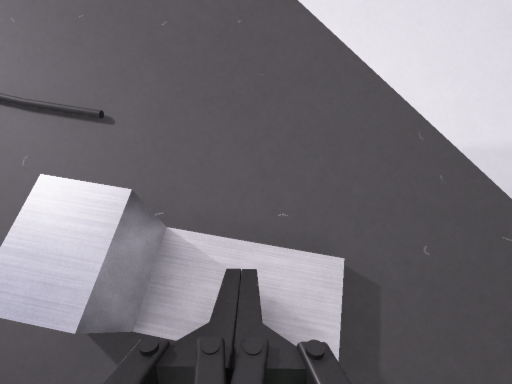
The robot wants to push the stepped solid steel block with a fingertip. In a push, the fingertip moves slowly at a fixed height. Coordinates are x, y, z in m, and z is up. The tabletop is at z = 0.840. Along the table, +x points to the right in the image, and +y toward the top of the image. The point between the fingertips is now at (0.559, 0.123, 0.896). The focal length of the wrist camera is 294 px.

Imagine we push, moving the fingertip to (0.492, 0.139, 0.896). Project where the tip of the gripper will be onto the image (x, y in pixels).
(70, 246)

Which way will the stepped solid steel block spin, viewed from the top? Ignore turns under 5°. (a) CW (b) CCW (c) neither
c

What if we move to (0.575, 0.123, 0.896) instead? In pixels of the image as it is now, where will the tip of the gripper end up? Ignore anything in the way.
(283, 288)

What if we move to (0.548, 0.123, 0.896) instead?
(212, 288)
